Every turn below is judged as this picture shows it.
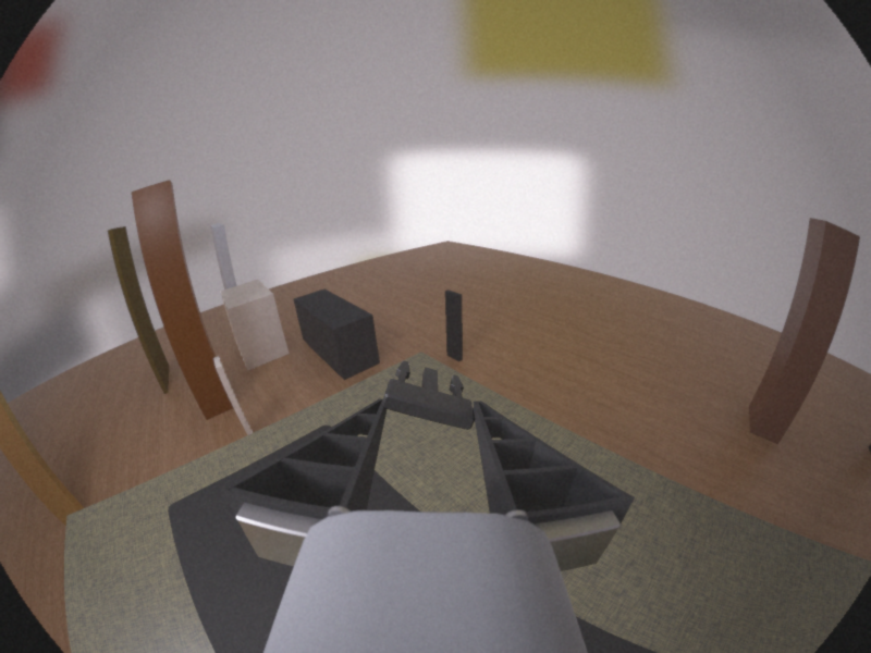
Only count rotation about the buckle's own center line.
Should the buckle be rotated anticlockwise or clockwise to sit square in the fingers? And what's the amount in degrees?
15 degrees anticlockwise
